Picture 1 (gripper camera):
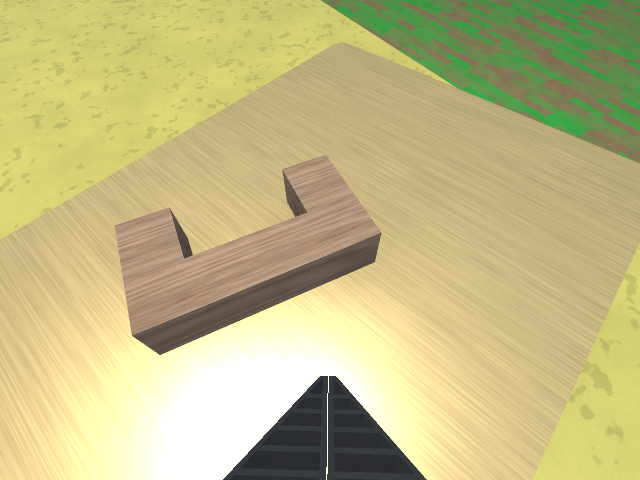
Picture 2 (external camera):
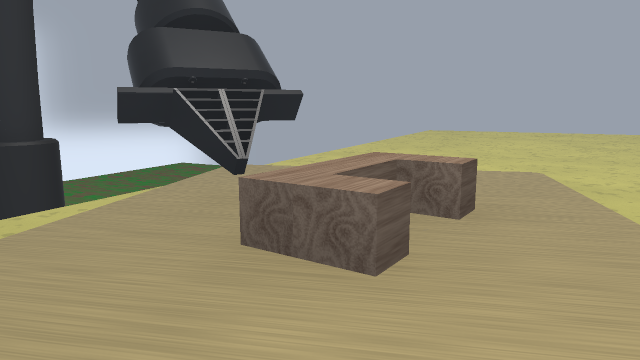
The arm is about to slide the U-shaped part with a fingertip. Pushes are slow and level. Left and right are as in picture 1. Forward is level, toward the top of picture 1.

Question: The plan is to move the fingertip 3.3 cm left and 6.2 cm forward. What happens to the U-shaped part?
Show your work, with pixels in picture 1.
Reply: The push goes from (328, 389) to (261, 257).
In picture 1, it goes mostly up.
The center of mass is at (254, 253). Projected to the push's height, it's at (252, 244).
The push's line passes through the center of mass.
Pushing up, through the center of mass, slides it with almost no turn.
Answer: It slides along with almost no turn.
